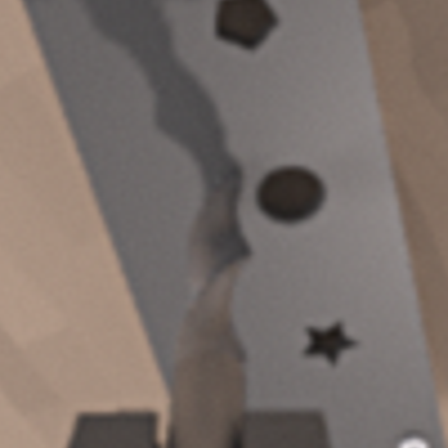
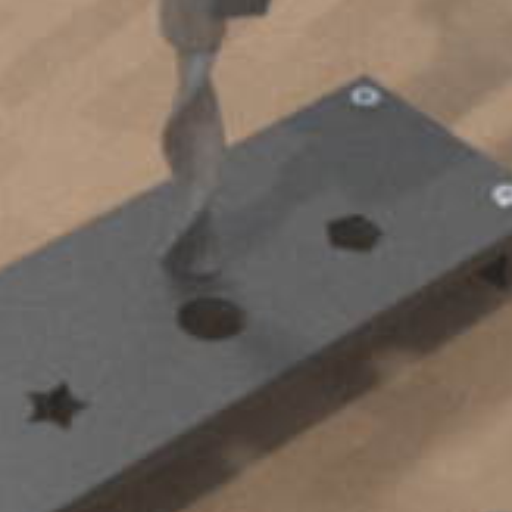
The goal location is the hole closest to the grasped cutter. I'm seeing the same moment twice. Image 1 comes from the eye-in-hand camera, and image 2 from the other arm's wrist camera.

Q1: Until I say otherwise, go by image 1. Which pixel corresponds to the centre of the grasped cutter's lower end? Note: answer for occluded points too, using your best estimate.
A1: [225, 193]

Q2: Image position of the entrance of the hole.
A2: [290, 196]

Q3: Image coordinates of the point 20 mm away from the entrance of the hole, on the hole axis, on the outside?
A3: [296, 278]

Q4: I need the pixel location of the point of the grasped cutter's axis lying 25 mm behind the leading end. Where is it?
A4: [216, 298]

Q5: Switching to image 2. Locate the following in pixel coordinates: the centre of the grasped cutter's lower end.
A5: [190, 266]

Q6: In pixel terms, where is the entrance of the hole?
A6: [211, 315]

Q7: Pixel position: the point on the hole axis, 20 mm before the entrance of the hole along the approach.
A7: [215, 212]

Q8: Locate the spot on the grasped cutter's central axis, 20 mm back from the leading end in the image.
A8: [191, 157]

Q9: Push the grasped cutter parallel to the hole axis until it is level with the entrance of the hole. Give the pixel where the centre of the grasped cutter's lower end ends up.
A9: [190, 273]

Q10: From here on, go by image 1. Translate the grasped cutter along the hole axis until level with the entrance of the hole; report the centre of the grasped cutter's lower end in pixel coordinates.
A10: [225, 188]

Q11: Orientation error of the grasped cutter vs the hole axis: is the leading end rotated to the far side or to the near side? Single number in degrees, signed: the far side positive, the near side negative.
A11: 1

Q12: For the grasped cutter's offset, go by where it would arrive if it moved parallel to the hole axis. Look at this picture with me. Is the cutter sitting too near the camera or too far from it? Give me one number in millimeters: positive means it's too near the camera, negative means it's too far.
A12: +1.7 mm

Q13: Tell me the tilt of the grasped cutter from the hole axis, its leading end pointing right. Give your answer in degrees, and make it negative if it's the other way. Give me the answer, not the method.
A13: 3

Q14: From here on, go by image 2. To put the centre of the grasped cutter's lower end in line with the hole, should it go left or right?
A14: Right

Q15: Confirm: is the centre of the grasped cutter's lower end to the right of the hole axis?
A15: No
